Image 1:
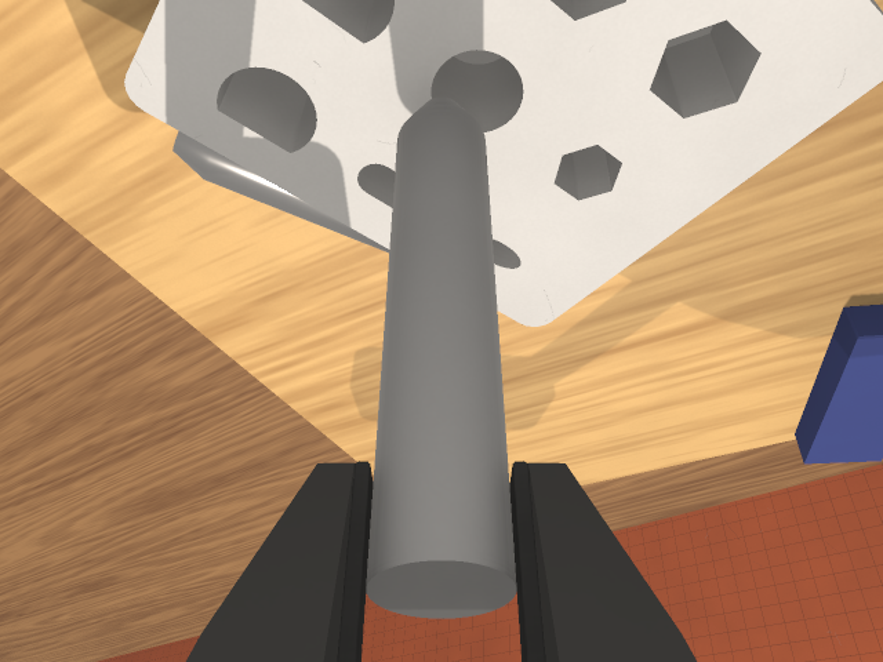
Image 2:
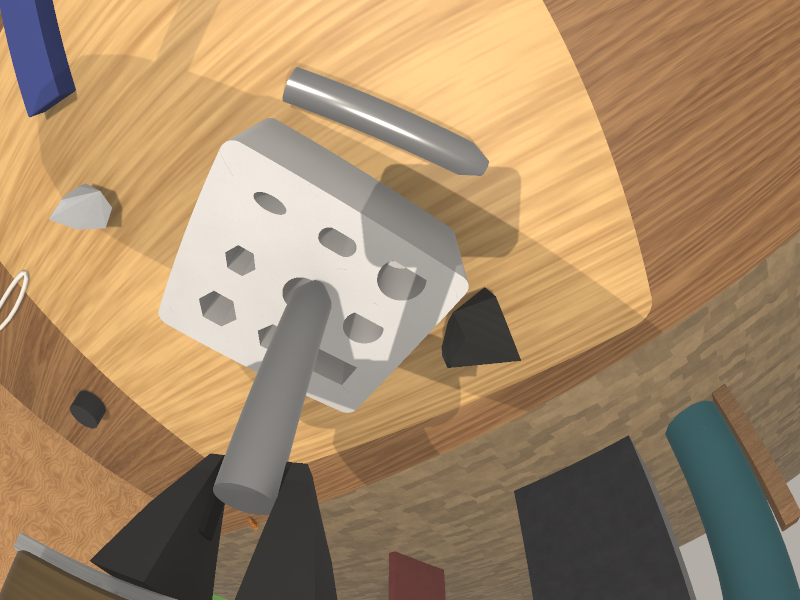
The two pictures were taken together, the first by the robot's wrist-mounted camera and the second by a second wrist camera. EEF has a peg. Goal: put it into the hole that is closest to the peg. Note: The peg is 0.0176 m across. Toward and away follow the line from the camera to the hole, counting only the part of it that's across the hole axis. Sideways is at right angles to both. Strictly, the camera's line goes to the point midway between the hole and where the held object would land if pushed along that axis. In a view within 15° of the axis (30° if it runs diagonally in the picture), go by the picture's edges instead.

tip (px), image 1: [441, 115]
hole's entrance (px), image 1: [477, 93]
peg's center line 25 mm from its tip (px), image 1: [441, 190]
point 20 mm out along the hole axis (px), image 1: [475, 151]
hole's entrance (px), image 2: [302, 295]
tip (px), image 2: [316, 288]
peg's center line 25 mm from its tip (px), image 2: [302, 324]
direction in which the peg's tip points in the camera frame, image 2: [0.04, -0.57, 0.82]
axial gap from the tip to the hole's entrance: 1.7 mm
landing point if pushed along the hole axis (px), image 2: [316, 286]
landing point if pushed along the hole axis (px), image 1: [441, 111]
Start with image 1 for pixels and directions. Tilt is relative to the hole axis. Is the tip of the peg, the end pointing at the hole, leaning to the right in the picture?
No
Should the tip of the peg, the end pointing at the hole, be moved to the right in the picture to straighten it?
Yes
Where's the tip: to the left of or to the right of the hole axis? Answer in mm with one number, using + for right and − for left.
-7.1
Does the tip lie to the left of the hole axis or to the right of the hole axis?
left
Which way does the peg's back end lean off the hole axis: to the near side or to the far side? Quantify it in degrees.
1 degree to the near side
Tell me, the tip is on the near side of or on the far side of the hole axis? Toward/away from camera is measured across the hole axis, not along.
far side
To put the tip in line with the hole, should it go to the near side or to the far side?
near side
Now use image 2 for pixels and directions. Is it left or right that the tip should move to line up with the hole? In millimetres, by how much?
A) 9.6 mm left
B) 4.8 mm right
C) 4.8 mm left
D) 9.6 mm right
C
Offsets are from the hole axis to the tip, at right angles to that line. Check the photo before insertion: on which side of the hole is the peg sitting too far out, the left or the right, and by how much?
The right, 4.8 mm
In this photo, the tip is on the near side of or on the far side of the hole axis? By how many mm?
7.0 mm to the near side
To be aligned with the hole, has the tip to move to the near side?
no
